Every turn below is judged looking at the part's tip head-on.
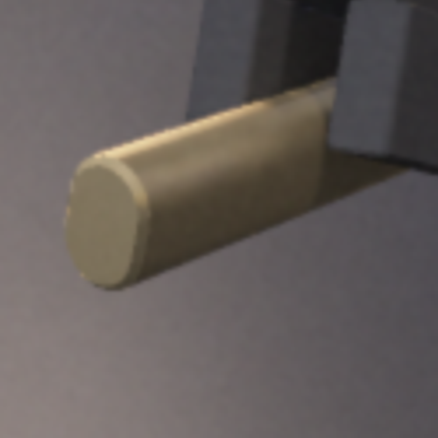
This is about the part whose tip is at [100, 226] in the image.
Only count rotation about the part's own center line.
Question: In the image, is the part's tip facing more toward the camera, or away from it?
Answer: Toward

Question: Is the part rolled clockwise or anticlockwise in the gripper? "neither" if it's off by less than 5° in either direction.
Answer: Clockwise

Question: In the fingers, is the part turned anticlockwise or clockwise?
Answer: Clockwise
